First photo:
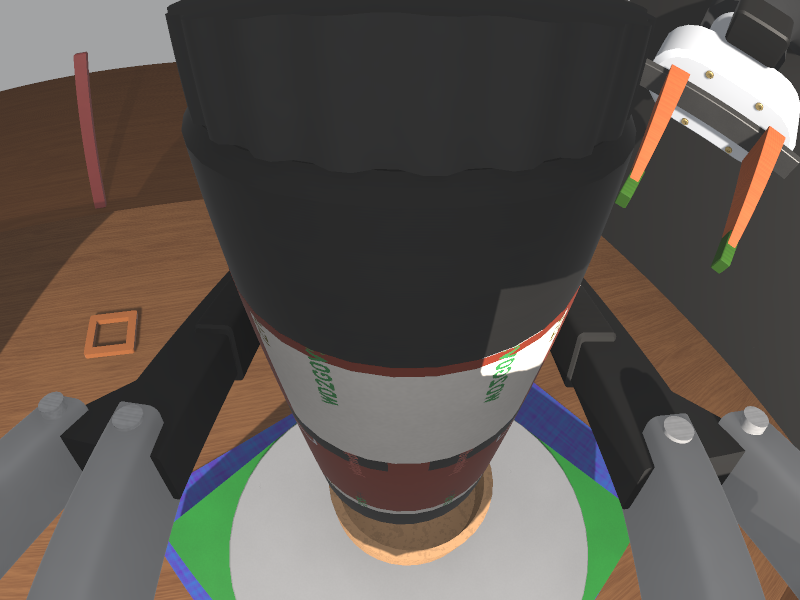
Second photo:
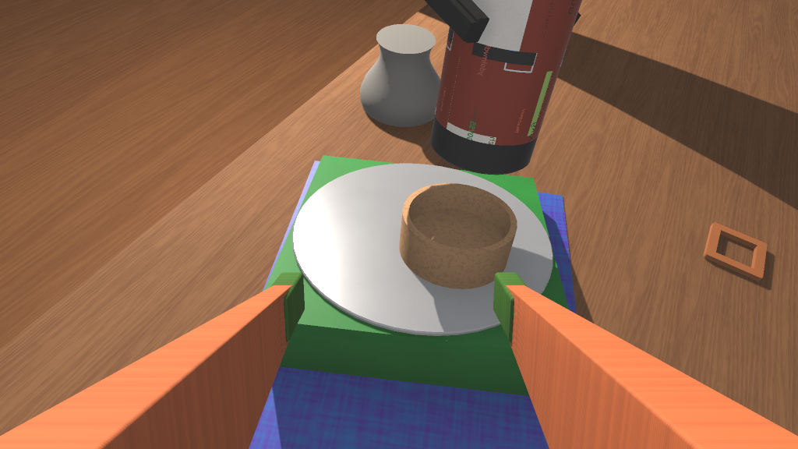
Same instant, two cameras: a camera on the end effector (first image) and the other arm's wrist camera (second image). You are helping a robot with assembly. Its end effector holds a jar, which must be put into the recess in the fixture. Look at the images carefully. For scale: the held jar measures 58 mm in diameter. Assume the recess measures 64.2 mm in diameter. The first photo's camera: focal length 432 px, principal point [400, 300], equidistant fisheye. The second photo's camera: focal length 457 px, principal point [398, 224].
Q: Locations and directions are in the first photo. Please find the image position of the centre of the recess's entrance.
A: [412, 479]

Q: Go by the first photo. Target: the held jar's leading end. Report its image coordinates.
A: [402, 443]

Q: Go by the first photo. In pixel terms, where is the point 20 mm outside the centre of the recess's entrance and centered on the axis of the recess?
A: [415, 465]

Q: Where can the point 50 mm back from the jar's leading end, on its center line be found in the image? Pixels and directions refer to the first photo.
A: [404, 369]

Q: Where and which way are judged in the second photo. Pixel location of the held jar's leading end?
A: [479, 150]

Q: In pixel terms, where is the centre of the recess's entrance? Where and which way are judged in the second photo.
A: [459, 214]

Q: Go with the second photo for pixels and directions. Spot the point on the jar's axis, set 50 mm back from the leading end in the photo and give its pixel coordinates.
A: [500, 63]

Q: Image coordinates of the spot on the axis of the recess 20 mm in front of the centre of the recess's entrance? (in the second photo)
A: [464, 188]

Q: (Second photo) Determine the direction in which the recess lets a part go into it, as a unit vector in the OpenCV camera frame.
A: [-0.07, 0.78, 0.62]

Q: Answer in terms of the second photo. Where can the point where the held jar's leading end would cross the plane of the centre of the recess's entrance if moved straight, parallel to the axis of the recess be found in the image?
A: [467, 211]

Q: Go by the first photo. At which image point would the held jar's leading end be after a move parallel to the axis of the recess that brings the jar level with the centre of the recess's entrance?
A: [396, 478]

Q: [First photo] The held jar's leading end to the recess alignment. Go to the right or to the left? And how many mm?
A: Right, 6.5 mm

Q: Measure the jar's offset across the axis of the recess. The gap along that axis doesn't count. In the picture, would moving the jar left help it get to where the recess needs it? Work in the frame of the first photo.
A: No

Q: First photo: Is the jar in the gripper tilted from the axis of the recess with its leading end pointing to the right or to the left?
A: Right

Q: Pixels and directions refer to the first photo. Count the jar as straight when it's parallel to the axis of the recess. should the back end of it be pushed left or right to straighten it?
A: right

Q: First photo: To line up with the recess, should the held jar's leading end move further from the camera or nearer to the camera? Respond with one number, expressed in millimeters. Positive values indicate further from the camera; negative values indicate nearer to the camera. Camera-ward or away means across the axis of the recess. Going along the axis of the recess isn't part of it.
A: 1.4

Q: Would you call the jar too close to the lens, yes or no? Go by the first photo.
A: Yes

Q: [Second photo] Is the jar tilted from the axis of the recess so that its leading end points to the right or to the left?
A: Left

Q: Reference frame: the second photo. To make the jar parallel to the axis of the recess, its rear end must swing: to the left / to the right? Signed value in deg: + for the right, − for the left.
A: -2
